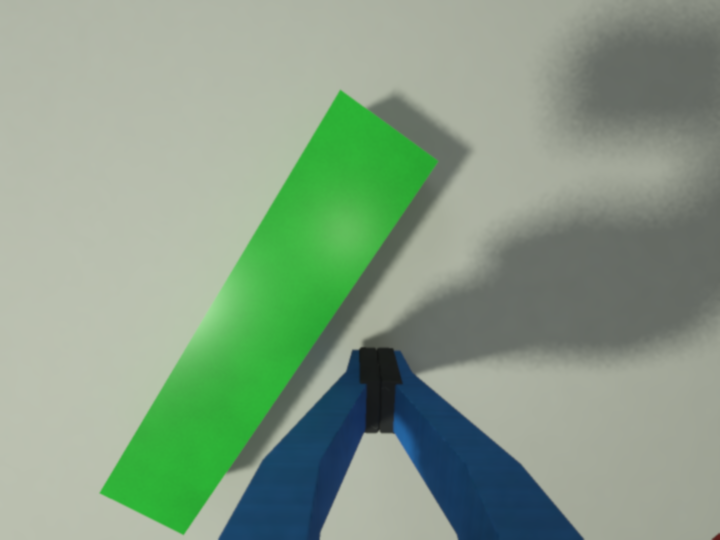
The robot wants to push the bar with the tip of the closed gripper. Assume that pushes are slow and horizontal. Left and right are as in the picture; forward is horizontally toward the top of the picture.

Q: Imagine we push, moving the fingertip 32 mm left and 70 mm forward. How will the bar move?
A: It slides, and turns counterclockwise by about 25° (seen from above).

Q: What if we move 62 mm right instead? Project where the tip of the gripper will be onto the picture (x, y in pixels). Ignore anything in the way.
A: (507, 368)

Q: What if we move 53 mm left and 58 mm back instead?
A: (270, 474)
